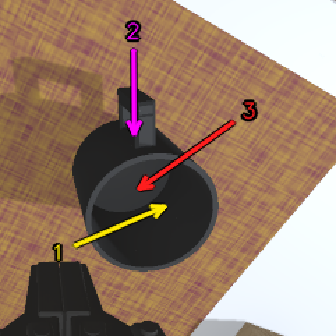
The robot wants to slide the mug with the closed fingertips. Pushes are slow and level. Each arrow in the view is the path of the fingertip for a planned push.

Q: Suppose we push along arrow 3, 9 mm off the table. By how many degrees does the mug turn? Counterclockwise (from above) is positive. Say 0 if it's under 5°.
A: -48
